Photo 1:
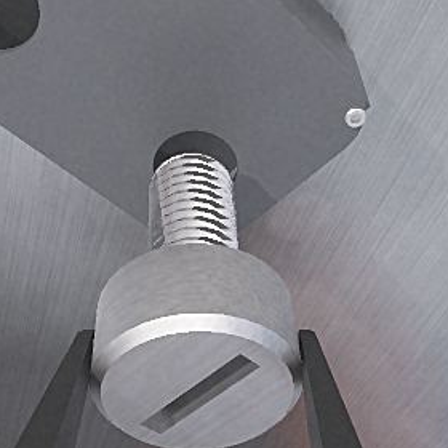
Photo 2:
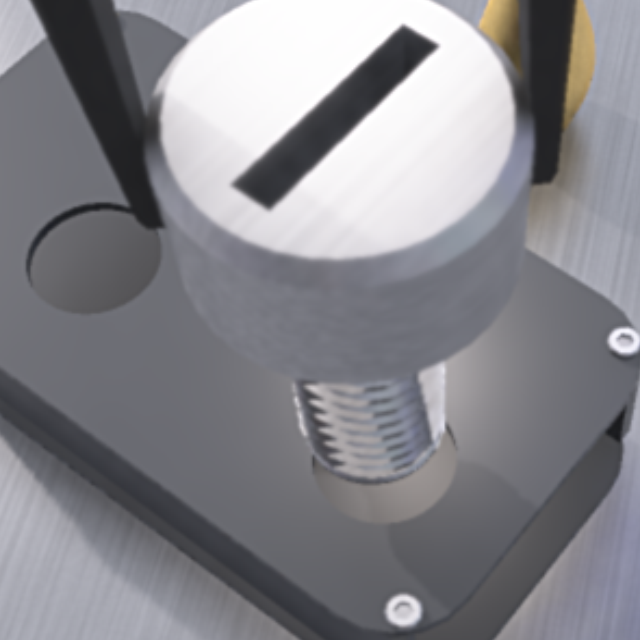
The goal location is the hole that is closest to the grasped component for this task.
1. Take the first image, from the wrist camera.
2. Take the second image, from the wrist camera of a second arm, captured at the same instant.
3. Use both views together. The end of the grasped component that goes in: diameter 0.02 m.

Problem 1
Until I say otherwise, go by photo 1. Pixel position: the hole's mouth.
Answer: (195, 167)
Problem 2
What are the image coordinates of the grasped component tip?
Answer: (191, 185)
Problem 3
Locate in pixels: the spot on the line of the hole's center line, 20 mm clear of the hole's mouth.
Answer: (194, 218)
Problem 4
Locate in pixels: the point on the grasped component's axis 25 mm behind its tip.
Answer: (193, 255)
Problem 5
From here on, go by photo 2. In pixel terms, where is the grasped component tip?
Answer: (373, 424)
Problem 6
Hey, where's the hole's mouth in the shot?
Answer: (384, 457)
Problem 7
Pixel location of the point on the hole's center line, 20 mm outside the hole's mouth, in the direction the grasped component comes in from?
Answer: (373, 388)
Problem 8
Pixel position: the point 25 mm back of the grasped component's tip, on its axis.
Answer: (362, 326)
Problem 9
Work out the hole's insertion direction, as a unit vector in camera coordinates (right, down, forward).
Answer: [-0.01, 0.43, 0.90]
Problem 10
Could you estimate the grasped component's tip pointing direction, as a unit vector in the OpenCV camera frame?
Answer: [-0.04, 0.43, 0.90]
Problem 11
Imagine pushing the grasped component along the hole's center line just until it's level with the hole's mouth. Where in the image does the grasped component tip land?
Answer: (378, 452)
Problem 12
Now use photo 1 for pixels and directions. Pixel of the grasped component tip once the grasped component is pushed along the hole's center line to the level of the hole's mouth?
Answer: (192, 164)
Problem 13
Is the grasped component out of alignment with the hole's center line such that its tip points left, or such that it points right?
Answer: left
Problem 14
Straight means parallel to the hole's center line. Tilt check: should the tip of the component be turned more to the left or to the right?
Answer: right
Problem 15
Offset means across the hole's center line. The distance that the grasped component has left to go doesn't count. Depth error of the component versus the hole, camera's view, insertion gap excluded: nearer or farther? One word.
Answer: nearer
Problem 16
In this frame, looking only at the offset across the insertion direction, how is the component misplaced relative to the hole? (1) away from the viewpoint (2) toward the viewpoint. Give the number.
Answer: 2
